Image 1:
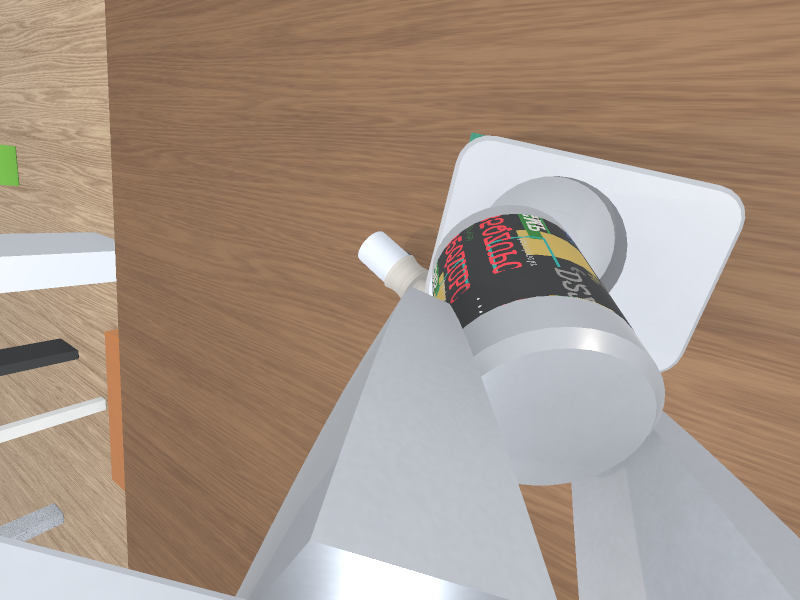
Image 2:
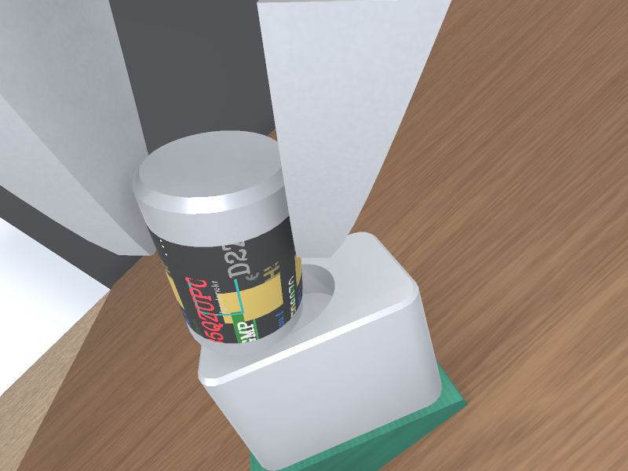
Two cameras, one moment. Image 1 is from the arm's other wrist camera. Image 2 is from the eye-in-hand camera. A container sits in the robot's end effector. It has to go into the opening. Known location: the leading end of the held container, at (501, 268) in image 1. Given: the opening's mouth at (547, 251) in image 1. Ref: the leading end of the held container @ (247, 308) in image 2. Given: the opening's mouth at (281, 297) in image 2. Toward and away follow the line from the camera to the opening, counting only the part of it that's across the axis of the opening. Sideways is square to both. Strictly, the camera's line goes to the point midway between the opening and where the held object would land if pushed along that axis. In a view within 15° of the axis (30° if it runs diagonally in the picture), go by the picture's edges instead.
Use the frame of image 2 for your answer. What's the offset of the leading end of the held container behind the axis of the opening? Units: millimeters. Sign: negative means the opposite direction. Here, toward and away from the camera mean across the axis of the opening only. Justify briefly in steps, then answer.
Leading end at (247, 308), opening at (281, 297)
Gap along the axis ≈ 5.2 mm
Pushed straight in, it lands at (254, 321)
Its miss has a component of 7.2 px toward the viewer
Scale that way ≈ 1.85 px/mm
Offset = 7.2 / 1.85 = 3.9 mm
=> -3.9
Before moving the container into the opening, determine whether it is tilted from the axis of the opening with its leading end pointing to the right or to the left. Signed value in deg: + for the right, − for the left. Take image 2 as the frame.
-11
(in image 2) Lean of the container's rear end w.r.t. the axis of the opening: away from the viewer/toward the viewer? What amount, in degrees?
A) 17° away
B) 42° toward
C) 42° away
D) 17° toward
D
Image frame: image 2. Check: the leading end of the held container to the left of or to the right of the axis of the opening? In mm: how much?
Left, 10.6 mm
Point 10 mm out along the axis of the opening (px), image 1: (551, 258)
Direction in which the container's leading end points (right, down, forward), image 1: [0.04, -0.54, 0.84]
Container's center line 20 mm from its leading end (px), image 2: (236, 258)
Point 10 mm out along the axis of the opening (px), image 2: (269, 273)
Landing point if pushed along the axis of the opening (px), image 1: (501, 264)
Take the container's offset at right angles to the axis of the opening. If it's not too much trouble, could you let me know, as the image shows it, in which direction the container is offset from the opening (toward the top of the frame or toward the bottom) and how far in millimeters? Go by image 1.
Toward the bottom of the frame, 3.6 mm
